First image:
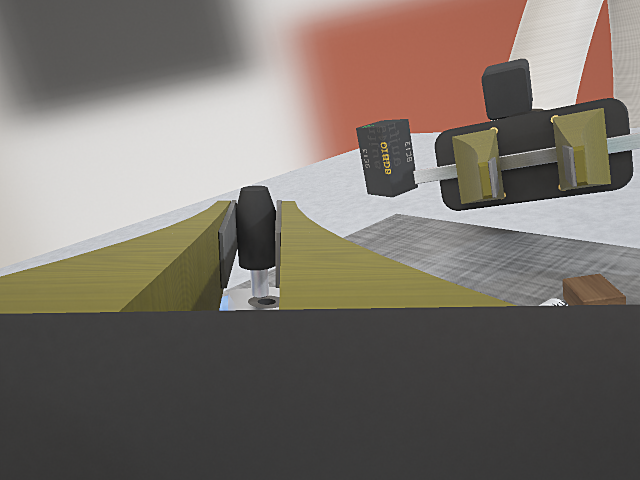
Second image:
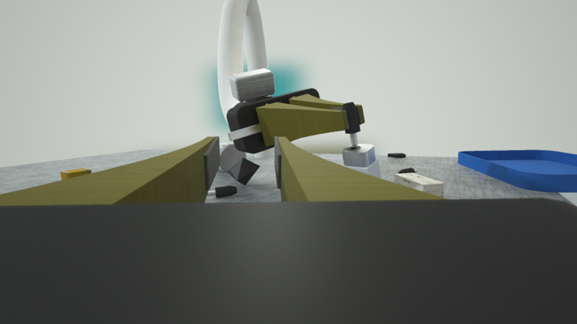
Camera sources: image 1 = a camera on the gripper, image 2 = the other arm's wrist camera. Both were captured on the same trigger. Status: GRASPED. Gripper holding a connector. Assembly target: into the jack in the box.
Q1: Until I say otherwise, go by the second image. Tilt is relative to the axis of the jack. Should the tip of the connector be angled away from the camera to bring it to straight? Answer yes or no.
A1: yes
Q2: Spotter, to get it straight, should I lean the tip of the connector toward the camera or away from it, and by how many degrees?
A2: Away from the camera, 7°
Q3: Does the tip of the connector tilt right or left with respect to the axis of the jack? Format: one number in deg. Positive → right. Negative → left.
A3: 0
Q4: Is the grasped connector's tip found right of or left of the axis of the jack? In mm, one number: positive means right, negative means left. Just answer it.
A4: 1.4
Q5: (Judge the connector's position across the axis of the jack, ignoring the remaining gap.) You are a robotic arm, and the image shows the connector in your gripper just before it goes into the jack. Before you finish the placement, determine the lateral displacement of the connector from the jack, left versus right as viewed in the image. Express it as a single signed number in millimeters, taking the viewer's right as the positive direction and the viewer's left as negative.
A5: +1.4 mm
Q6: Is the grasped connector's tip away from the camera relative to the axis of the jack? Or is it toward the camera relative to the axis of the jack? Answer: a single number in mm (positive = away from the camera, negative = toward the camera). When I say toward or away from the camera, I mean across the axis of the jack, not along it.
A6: 1.4
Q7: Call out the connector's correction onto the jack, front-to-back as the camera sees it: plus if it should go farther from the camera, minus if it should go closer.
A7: -1.4 mm
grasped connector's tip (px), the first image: (260, 296)
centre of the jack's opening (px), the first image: (266, 301)
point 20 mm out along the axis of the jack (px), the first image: (268, 239)
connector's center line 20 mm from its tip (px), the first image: (257, 235)
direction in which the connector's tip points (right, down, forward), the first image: [0.02, 0.95, 0.31]
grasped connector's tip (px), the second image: (354, 145)
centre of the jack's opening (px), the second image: (353, 148)
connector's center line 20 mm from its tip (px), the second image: (351, 121)
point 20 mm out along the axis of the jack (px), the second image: (349, 124)
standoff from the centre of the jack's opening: 1.9 mm
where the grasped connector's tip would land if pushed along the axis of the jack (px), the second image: (355, 147)
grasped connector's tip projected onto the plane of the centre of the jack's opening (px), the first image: (260, 301)
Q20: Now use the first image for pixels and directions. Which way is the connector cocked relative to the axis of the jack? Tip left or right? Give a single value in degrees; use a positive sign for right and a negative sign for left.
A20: 4
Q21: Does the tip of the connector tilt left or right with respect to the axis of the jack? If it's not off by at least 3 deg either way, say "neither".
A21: right
